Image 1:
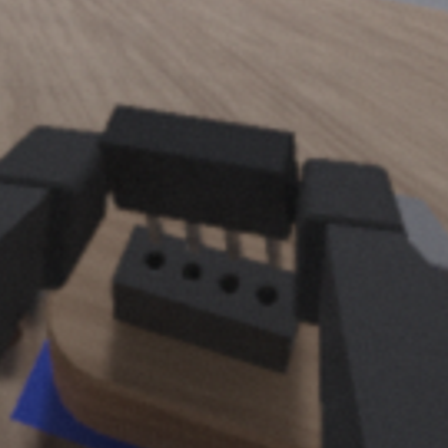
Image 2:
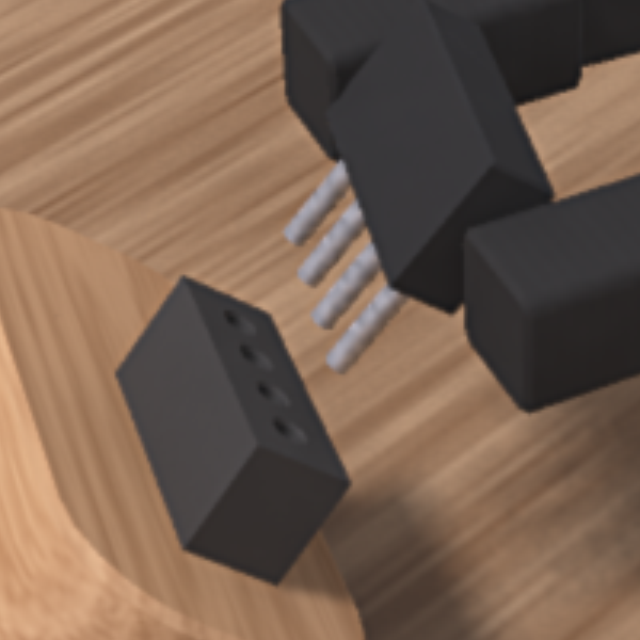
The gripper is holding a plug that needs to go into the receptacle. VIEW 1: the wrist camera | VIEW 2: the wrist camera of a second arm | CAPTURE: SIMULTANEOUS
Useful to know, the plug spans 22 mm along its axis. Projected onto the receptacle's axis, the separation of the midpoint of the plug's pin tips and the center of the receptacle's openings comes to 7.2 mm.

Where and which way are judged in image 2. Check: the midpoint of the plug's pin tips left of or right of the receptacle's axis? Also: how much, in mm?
Left, 0.2 mm

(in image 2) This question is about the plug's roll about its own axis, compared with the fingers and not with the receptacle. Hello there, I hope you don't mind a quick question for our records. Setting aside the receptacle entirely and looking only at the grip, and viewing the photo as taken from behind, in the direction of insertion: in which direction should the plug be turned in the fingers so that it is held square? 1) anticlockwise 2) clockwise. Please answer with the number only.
1

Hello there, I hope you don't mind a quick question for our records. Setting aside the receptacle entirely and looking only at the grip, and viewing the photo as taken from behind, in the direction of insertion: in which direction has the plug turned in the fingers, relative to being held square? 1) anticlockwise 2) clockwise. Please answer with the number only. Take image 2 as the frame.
2

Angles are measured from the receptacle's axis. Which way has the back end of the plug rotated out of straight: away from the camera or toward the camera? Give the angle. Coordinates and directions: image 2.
Toward the camera, 7°

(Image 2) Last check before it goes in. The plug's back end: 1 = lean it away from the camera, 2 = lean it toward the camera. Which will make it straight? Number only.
1

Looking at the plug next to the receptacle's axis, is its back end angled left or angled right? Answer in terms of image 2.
Right
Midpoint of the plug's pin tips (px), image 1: (215, 250)
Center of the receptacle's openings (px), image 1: (210, 278)
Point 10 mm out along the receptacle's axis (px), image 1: (212, 235)
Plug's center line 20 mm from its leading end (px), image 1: (197, 147)
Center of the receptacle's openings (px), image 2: (264, 375)
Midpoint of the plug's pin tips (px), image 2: (314, 299)
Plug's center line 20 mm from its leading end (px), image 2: (470, 110)
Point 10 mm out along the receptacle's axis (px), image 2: (336, 274)
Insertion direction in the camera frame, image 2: [-0.56, 0.79, 0.26]
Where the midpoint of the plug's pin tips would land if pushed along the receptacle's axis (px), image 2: (263, 371)
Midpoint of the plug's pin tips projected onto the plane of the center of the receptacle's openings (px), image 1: (214, 280)
